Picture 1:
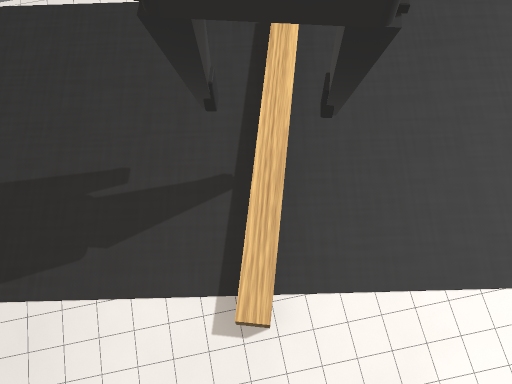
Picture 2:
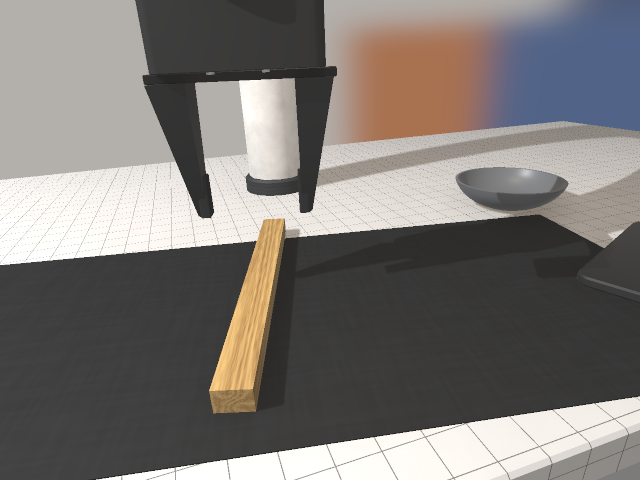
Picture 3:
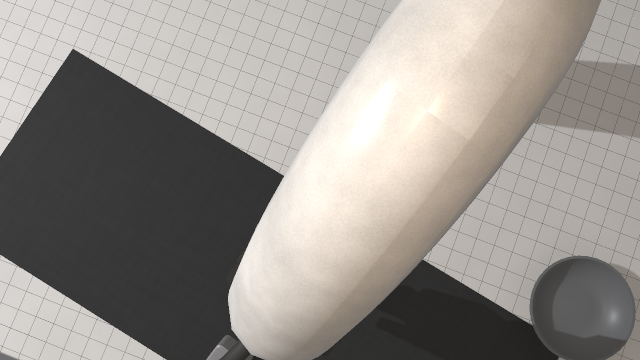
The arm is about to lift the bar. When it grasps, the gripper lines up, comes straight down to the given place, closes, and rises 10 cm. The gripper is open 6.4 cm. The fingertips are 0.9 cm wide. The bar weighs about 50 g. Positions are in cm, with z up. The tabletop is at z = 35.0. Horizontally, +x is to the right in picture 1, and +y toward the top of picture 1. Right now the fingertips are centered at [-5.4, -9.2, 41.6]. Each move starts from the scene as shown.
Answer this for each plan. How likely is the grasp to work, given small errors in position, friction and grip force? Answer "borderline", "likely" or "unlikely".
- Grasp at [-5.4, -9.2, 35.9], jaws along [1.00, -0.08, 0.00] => likely
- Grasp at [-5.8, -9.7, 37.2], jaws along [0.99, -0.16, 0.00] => unlikely
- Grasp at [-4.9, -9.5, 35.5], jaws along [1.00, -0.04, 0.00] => likely
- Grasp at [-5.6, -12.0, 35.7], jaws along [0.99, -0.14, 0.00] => likely
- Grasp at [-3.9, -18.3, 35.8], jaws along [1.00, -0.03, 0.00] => borderline
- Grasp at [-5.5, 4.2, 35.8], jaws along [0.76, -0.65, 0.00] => unlikely
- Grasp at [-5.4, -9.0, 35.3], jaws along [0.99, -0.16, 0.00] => likely
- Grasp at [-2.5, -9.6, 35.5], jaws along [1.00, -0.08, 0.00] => unlikely
